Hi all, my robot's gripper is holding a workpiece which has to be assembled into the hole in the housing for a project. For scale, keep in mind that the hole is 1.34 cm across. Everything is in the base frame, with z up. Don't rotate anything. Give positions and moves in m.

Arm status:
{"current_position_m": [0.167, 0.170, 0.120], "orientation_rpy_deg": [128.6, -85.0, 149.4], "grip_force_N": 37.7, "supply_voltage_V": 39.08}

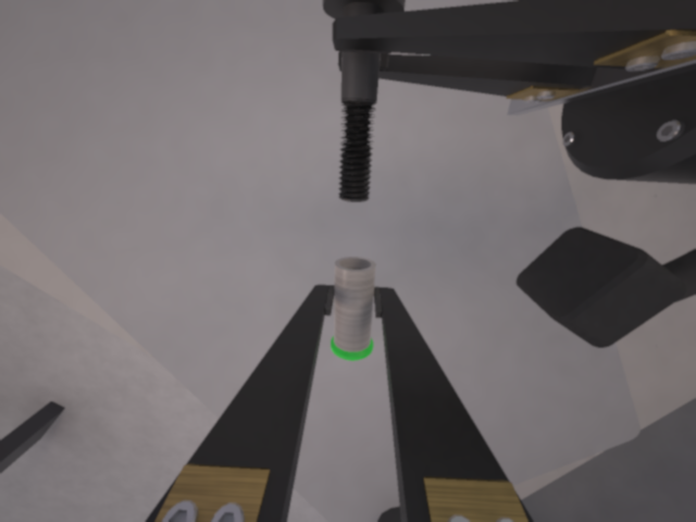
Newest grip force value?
37.7 N
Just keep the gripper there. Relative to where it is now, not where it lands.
[0.000, 0.000, 0.000]
